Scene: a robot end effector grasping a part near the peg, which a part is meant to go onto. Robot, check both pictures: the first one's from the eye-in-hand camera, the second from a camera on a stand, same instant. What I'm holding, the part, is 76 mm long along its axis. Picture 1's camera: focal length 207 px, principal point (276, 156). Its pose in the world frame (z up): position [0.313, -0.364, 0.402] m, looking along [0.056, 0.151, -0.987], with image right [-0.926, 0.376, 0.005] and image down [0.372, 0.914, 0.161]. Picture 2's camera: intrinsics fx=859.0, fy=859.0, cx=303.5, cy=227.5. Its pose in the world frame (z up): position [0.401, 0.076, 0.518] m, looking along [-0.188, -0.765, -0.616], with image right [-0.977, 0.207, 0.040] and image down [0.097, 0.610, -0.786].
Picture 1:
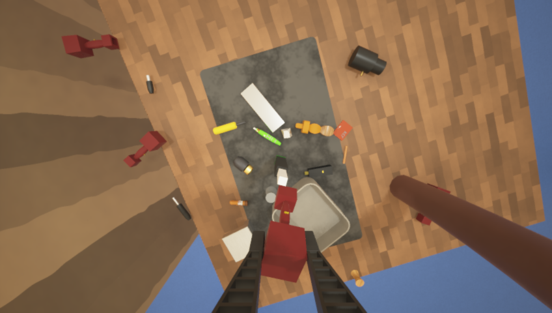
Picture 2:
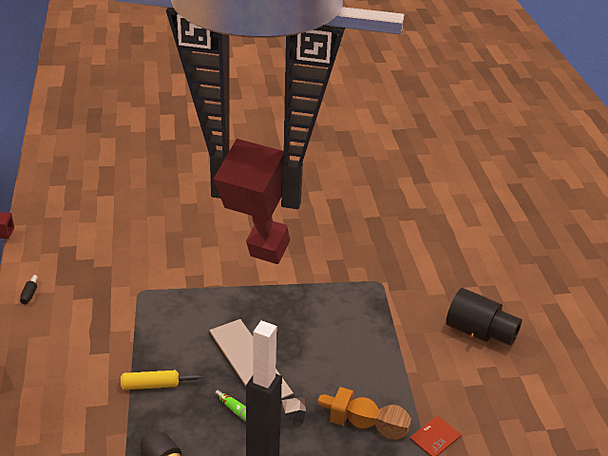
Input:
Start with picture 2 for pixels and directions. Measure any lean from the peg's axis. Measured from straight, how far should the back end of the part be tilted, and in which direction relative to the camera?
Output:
18°, away from the camera
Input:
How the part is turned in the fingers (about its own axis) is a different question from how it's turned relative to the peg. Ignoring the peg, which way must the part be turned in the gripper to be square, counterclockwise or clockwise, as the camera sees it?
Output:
It must be turned counterclockwise in the gripper.
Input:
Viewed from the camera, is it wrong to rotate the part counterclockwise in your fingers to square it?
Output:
No
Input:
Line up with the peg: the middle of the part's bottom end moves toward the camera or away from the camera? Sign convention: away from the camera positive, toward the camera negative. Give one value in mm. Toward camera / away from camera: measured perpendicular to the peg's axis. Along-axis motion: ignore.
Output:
-4.3
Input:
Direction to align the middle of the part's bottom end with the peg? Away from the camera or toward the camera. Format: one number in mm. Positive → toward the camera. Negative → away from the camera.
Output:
+4.3
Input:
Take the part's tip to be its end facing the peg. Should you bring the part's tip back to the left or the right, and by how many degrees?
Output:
The left, 8°
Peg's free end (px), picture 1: (282, 181)
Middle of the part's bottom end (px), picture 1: (286, 193)
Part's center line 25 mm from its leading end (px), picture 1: (284, 211)
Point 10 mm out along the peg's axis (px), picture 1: (282, 183)
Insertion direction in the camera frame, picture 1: [0.00, -0.16, 0.99]
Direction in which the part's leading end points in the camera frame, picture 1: [0.08, -0.47, 0.88]
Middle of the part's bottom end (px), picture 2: (270, 247)
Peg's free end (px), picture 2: (265, 328)
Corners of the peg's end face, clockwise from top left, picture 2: (261, 320), (276, 326), (269, 337), (253, 331)
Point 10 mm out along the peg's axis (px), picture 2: (265, 316)
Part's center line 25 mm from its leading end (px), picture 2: (264, 223)
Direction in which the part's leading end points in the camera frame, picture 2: [0.10, 0.56, 0.82]
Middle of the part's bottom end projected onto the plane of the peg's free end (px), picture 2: (268, 323)
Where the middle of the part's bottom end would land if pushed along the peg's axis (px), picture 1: (283, 177)
